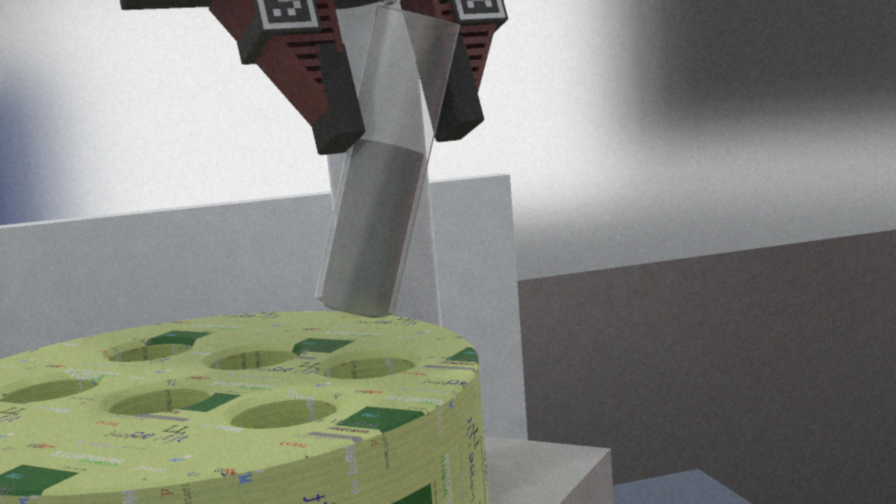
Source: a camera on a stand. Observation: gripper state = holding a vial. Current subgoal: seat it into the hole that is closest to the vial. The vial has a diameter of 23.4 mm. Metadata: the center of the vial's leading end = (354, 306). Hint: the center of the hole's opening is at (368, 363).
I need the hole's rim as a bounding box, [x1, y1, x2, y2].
[322, 350, 414, 376]
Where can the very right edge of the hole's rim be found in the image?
(415, 358)
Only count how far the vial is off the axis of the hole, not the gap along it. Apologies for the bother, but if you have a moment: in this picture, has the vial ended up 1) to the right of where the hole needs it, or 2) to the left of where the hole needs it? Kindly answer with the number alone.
2
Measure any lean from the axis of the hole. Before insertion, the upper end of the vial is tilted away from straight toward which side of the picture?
Right
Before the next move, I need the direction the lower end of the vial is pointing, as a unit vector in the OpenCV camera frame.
[-0.22, 0.96, 0.17]
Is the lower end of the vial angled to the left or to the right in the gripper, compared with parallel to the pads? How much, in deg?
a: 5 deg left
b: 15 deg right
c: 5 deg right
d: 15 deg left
d
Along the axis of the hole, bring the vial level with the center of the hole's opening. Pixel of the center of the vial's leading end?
(358, 353)
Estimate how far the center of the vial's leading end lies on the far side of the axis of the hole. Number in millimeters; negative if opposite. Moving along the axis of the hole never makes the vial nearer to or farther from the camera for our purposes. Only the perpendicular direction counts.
11.8
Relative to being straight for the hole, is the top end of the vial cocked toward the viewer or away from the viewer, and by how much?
Toward the viewer, 3°
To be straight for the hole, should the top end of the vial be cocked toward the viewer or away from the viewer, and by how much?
Away from the viewer, 3°
